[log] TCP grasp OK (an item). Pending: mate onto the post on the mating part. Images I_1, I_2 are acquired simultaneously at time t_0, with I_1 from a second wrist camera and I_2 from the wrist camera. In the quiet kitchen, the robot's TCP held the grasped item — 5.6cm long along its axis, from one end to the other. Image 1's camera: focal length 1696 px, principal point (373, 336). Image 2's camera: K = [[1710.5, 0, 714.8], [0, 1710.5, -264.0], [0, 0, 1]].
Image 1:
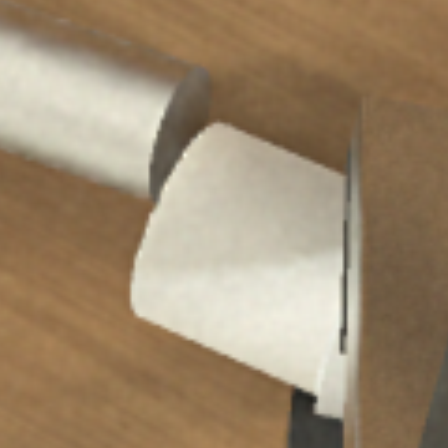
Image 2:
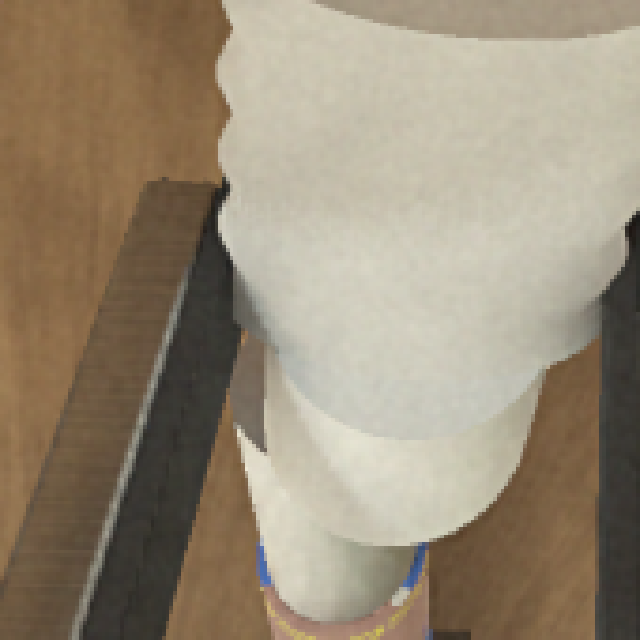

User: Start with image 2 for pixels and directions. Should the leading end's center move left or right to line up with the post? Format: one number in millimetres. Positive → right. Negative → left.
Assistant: -5.5

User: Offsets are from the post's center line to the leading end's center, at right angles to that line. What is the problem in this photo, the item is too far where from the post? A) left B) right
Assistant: B

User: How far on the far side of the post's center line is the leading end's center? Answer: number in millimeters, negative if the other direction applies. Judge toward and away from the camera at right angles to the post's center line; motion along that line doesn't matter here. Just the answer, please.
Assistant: -4.9

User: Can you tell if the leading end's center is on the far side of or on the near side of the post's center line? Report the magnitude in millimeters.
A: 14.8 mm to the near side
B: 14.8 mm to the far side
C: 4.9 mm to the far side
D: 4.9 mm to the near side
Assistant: D

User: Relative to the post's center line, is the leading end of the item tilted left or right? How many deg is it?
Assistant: 5 degrees left

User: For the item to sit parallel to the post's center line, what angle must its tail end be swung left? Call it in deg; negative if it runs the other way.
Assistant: 5
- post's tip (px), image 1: (180, 136)
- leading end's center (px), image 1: (178, 218)
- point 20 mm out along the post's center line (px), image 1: (381, 204)
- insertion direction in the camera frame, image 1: [-0.93, -0.33, 0.17]
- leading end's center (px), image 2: (398, 412)
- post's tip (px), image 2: (320, 377)
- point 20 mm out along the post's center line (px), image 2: (303, 252)
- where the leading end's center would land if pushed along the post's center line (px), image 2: (399, 425)
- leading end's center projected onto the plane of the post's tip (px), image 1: (154, 210)

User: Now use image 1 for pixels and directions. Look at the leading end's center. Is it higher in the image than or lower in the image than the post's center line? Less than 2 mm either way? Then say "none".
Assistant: lower

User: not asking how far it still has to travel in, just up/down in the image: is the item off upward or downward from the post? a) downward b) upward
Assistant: a

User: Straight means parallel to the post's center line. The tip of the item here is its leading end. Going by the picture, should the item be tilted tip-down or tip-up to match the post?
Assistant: tip-down
